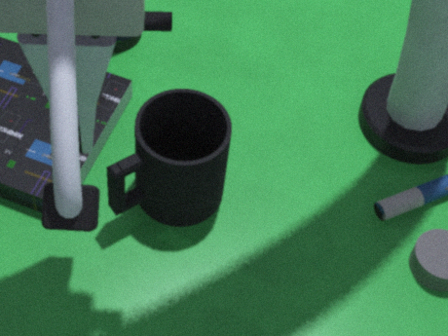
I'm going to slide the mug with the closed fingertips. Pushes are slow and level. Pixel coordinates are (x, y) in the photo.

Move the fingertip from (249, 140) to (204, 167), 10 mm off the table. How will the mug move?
It slides along with almost no turn.
